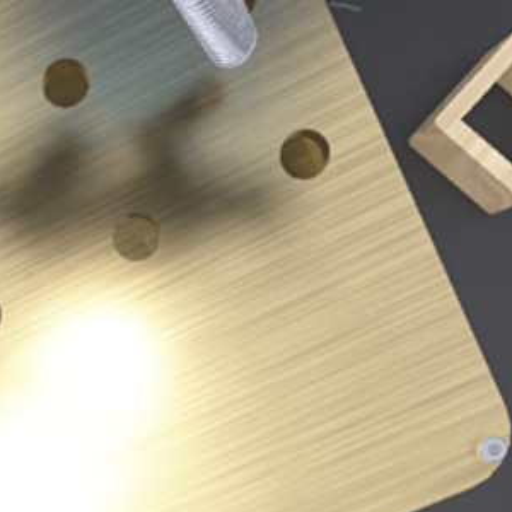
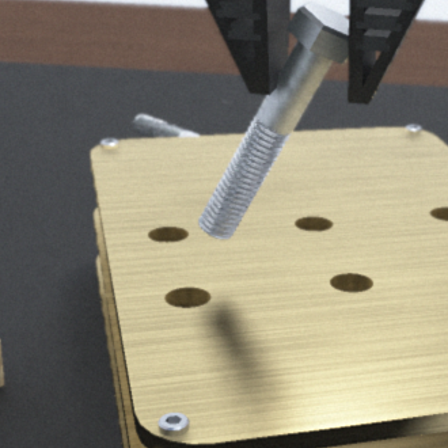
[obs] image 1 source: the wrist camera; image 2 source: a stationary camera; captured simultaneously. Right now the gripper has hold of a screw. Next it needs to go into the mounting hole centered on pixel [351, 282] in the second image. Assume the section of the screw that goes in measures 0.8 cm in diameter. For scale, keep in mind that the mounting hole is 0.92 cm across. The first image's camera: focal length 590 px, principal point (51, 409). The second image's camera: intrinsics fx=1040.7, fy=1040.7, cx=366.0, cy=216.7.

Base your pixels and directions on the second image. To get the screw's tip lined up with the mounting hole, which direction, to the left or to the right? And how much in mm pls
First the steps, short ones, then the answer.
Tip at (214, 228), mounting hole at (351, 282)
Gap along the axis ≈ 9.4 mm
Pushed straight in, it lands at (215, 269)
Its miss has a component of 136.6 px to the left
Scale that way ≈ 4.79 px/mm
Offset = 136.6 / 4.79 = 28.5 mm
Final answer: Right, 28.5 mm
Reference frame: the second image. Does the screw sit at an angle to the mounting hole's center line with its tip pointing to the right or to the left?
Left
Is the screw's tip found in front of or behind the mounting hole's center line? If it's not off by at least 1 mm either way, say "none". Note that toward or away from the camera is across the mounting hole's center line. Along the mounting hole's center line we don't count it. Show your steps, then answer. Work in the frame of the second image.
The second image: tip at (214, 228), mounting hole at (351, 282)
The first image: tip at (233, 44), mounting hole at (65, 83)
Let g be the gap along the axis, d the offset away from the second image's camera, and s the offset to the right in the second image
s ≈ -28.5 mm
In the second image it looks 9.8 mm out along the axis: 0.9 g + 0.44 d + 0.03 s = 9.8
In the first image it looks 1.4 mm out along the axis: 0.42 g - 0.9 d - 0.08 s = 1.4
Solving: g = 9.3 mm, d = 5.3 mm
Final answer: Behind
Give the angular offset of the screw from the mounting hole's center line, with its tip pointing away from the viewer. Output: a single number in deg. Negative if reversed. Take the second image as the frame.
7
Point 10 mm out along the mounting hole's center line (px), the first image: (62, 55)
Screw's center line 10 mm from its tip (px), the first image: (216, 13)
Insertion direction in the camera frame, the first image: [0.08, -0.07, 0.99]
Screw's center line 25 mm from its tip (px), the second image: (269, 131)
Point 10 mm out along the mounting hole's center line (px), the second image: (353, 238)
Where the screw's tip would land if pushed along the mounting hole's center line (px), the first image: (222, 71)
